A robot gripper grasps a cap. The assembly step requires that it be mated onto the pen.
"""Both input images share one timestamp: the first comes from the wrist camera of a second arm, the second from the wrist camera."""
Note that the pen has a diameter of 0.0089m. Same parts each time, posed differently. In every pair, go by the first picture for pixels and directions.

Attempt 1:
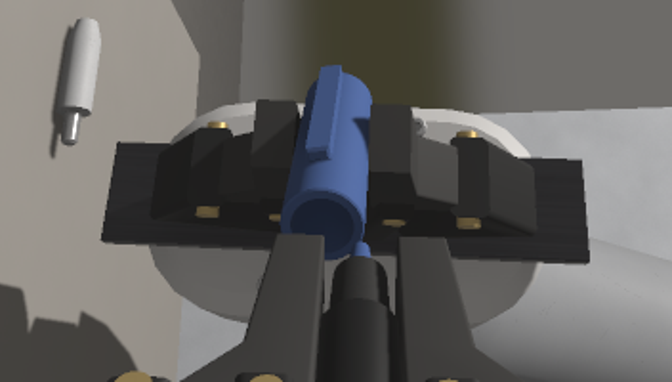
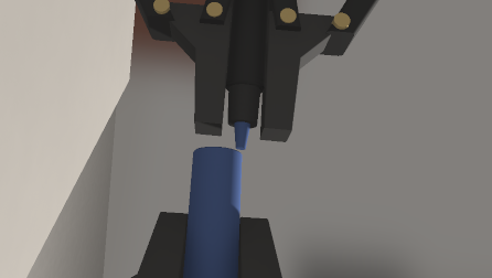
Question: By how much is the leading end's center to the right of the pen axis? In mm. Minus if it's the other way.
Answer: -6.1
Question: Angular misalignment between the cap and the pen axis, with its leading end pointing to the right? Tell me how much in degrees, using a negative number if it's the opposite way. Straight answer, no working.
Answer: -2
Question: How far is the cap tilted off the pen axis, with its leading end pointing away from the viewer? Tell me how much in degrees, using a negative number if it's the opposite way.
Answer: -1
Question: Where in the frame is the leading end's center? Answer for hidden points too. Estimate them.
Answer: (322, 226)
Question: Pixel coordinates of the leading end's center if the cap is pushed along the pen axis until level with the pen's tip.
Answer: (321, 230)

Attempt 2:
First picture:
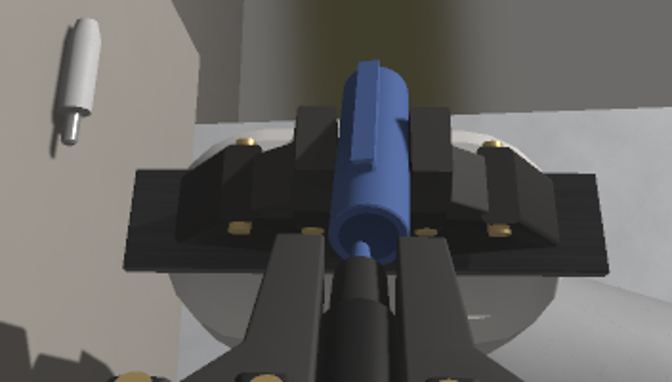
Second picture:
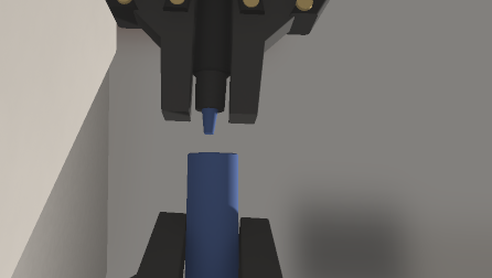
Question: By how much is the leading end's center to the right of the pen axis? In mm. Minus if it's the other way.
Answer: 1.3
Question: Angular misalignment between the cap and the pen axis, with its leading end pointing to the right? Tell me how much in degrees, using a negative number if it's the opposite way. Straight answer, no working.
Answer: -2
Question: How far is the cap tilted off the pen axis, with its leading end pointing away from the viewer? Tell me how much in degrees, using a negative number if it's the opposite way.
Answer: 6
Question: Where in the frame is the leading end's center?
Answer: (368, 237)
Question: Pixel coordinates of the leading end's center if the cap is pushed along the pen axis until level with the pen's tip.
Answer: (368, 260)

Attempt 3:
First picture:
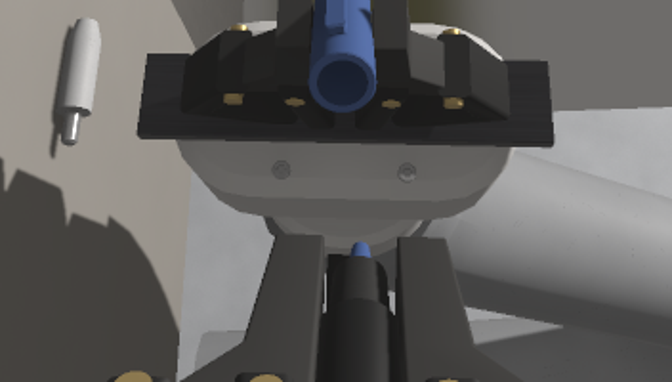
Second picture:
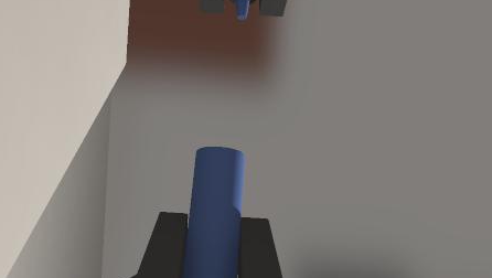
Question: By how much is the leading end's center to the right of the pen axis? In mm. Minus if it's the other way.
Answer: -4.2
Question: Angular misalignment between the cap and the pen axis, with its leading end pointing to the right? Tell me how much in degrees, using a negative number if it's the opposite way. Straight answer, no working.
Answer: 2
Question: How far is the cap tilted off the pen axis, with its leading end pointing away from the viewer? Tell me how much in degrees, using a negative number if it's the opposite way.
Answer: 0
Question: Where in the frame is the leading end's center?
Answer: (342, 83)
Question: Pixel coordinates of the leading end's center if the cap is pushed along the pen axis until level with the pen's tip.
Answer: (335, 202)

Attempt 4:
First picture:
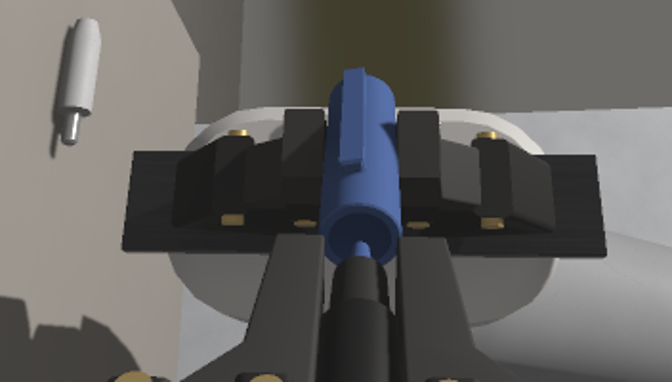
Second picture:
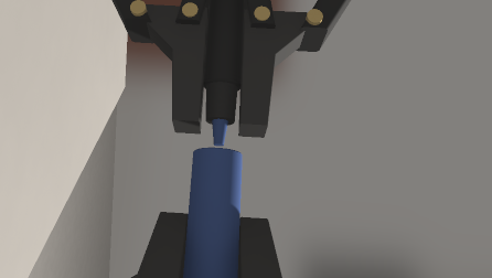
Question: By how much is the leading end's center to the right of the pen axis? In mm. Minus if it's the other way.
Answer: -0.1
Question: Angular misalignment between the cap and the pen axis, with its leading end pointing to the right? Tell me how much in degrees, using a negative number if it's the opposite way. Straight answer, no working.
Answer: 0
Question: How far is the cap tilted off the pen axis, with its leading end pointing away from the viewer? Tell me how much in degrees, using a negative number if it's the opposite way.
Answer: 2
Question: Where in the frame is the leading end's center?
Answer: (359, 238)
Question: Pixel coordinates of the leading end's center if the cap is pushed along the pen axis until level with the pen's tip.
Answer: (359, 247)

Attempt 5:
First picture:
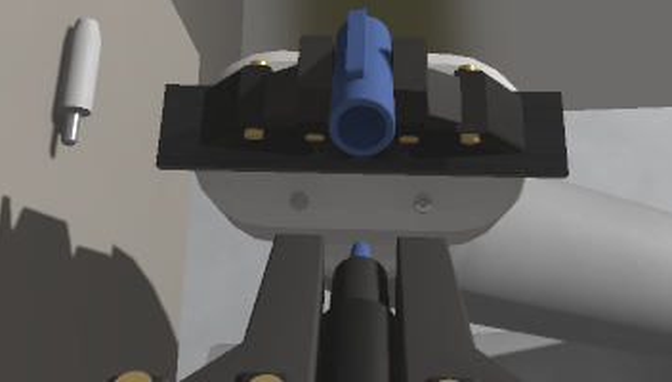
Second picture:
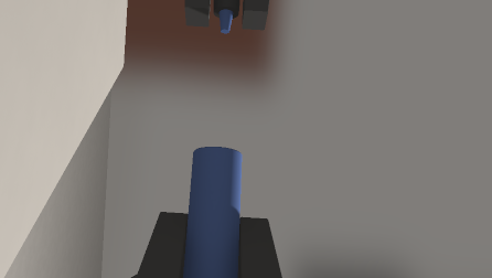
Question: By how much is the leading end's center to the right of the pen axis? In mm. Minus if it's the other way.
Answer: -0.1
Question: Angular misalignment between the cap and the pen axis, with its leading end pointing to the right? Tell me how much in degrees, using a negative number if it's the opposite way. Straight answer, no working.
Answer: 0
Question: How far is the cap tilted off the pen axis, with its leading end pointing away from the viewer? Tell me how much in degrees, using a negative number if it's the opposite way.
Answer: 0
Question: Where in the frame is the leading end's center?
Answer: (361, 127)
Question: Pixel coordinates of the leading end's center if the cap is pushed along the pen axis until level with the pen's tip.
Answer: (359, 257)
